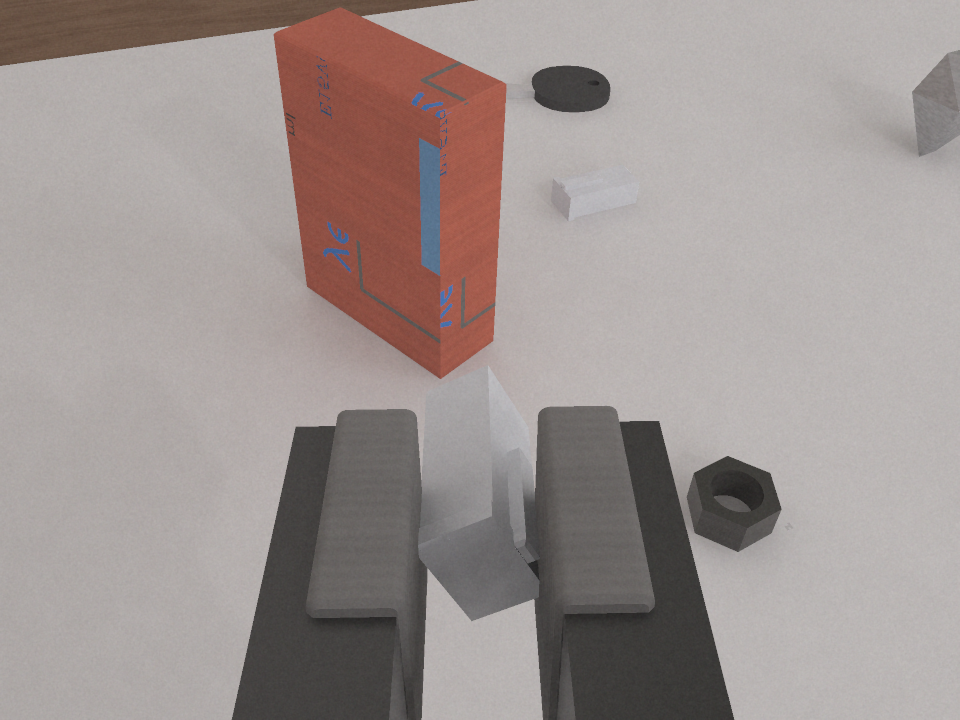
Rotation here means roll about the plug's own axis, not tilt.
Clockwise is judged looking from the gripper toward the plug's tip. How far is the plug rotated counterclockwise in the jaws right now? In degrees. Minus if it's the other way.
+27
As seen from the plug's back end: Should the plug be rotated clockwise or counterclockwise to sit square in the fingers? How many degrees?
27° clockwise
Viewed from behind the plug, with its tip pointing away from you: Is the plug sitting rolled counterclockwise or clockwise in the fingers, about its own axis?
counterclockwise
